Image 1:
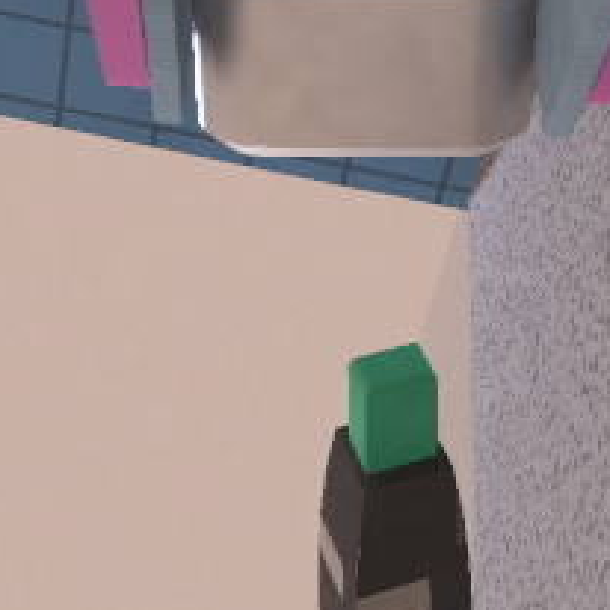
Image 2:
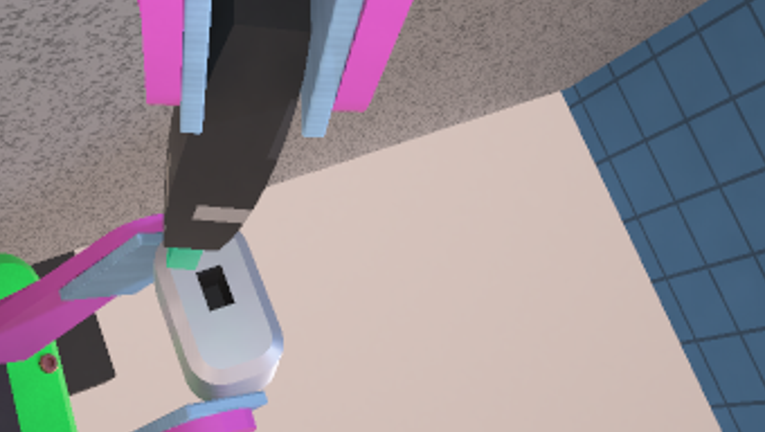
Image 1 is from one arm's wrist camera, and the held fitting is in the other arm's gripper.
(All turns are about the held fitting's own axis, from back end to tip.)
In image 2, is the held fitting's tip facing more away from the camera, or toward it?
Away
